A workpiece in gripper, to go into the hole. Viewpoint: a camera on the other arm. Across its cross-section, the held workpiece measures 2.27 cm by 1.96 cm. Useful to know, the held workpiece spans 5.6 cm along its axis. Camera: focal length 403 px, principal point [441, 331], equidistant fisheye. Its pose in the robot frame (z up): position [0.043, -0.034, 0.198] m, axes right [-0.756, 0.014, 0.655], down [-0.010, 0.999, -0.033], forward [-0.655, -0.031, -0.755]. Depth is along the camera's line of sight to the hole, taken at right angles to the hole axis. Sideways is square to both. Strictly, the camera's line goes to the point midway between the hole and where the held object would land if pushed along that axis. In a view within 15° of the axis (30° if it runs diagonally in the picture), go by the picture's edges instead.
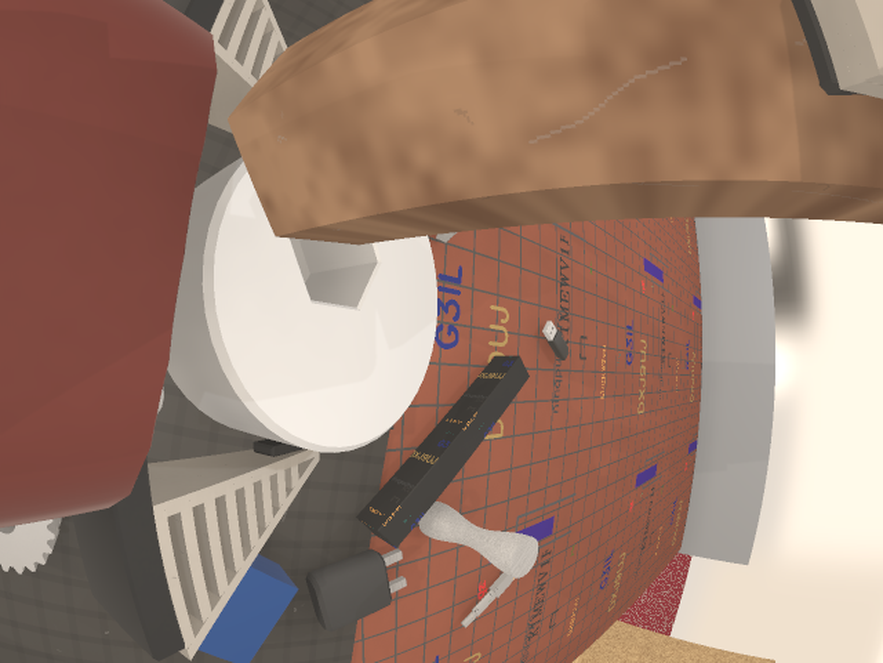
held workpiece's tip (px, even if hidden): [317, 148]
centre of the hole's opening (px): [340, 248]
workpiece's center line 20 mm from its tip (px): [503, 93]
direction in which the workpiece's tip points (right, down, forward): [-0.87, -0.02, 0.49]
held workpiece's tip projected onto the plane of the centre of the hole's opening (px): [216, 200]
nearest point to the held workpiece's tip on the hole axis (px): [443, 228]

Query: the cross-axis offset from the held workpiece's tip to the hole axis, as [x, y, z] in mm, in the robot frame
[-24.3, 2.7, -8.3]

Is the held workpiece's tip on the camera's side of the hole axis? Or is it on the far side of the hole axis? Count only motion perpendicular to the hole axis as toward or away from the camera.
camera's side

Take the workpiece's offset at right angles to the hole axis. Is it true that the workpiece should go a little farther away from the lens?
Yes

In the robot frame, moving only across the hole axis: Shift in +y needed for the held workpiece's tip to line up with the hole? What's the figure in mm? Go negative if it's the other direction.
3

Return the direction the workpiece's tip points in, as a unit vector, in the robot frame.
[0.33, -0.04, -0.94]

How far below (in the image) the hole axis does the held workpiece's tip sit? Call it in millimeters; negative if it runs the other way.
-14

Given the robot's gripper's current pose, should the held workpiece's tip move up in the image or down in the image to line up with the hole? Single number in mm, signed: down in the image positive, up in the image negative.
14

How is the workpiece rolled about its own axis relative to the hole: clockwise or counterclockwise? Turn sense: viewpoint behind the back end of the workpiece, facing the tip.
counterclockwise

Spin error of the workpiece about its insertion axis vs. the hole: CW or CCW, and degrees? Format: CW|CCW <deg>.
CCW 9

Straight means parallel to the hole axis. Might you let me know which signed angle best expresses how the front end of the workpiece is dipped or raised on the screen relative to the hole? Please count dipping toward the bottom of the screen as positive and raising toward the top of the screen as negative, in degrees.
-2°

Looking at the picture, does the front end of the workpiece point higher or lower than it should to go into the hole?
higher
